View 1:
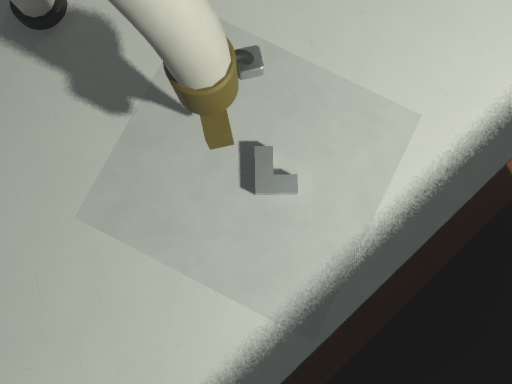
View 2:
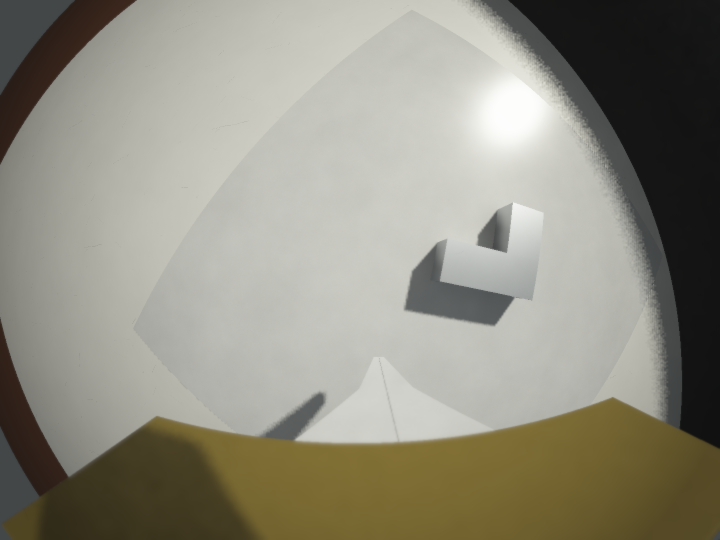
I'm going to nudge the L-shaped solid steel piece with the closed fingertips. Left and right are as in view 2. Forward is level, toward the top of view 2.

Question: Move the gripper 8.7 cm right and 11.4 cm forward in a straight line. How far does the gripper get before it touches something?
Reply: All the way
